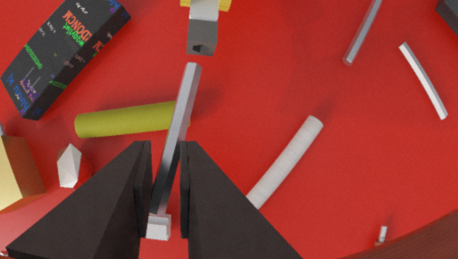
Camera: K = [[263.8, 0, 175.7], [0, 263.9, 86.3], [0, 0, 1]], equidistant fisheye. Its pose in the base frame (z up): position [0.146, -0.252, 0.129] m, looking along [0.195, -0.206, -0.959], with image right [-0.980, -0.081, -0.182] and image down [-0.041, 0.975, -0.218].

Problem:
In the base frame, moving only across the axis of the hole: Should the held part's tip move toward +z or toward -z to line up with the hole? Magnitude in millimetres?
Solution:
2.5 mm +z

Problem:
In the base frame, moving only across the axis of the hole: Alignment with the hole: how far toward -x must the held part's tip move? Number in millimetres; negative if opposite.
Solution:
+2.3

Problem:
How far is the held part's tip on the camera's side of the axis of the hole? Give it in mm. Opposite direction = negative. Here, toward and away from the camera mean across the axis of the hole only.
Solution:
-2.8

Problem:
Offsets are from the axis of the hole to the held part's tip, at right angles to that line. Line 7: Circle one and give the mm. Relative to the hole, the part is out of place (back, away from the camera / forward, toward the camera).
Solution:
Back, away from the camera, 2.8 mm

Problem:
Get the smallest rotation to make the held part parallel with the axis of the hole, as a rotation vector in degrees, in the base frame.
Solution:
[-3, -1, 8]

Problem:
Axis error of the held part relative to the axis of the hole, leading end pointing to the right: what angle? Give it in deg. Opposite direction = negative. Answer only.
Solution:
+8.6

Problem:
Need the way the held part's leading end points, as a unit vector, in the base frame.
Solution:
[-0.14, -0.98, -0.16]

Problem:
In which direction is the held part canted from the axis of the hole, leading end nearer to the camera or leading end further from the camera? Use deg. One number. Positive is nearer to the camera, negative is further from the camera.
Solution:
-2.2

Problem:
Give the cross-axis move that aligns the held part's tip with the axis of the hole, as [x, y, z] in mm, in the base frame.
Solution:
[-2.3, -0.3, 2.5]

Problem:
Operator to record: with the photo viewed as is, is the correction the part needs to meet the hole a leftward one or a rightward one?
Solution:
Rightward

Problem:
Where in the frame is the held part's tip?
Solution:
(194, 65)

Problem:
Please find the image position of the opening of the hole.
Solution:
(200, 48)

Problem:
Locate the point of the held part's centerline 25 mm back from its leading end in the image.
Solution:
(176, 132)

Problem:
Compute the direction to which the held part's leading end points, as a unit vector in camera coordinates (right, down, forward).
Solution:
[0.25, -0.91, 0.33]

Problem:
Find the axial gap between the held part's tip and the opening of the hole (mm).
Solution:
5.5

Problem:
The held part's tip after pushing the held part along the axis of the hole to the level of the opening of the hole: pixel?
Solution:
(195, 51)
